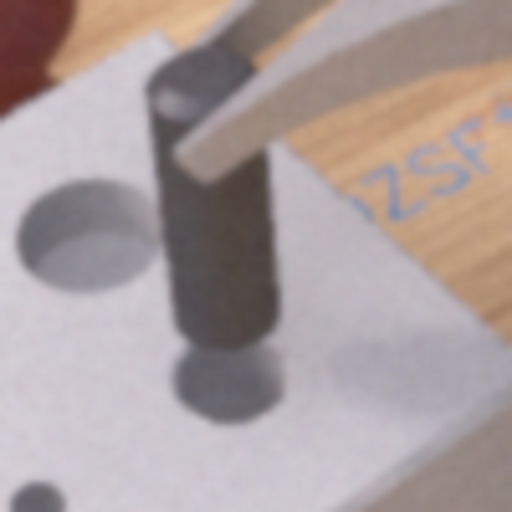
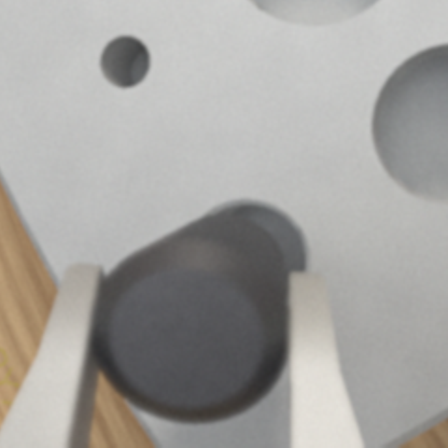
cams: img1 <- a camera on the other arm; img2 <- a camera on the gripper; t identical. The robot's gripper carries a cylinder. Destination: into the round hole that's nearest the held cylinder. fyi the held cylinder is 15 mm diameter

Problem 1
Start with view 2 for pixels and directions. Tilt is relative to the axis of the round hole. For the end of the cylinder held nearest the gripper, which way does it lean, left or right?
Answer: right
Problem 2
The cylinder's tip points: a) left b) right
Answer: a
